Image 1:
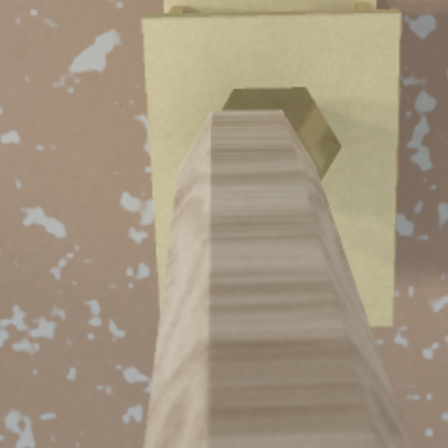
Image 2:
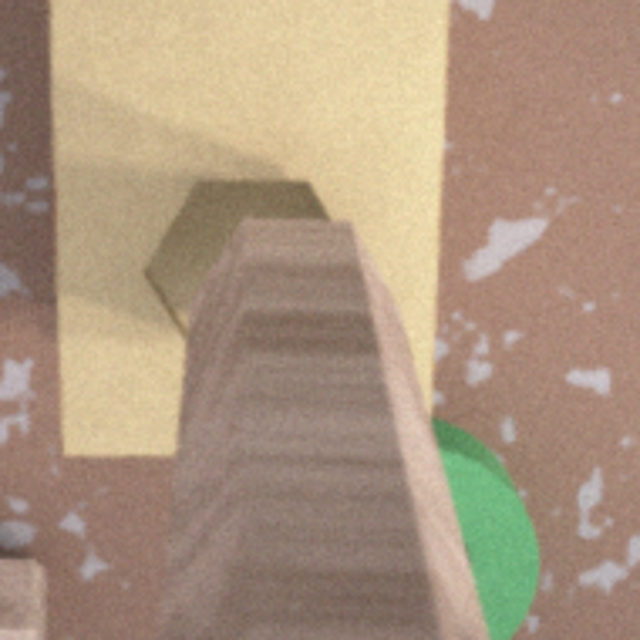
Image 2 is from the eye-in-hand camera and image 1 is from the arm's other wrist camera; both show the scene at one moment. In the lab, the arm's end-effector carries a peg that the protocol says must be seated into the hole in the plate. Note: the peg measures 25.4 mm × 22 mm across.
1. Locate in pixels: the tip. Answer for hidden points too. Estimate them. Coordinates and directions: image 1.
[247, 166]
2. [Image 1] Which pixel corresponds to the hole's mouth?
[271, 148]
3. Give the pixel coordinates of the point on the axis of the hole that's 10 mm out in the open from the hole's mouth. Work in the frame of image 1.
[271, 164]
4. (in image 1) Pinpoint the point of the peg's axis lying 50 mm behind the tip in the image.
[260, 287]
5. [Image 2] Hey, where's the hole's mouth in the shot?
[251, 271]
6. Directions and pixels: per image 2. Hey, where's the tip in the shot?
[294, 302]
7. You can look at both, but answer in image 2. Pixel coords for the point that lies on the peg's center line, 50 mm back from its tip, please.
[310, 482]
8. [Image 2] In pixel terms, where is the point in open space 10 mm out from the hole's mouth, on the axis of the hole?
[256, 297]
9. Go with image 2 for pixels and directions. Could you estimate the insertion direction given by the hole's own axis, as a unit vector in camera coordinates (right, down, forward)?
[0.03, -0.29, 0.95]
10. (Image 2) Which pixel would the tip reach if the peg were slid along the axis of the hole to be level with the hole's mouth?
[286, 272]
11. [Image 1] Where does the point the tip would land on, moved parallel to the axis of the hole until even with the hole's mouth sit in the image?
[248, 147]
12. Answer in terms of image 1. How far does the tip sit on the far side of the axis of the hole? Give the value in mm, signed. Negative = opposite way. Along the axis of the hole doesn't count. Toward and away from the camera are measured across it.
0
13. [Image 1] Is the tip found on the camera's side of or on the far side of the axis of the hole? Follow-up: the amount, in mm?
0 mm
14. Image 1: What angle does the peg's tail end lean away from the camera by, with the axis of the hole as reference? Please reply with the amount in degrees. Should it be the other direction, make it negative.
0
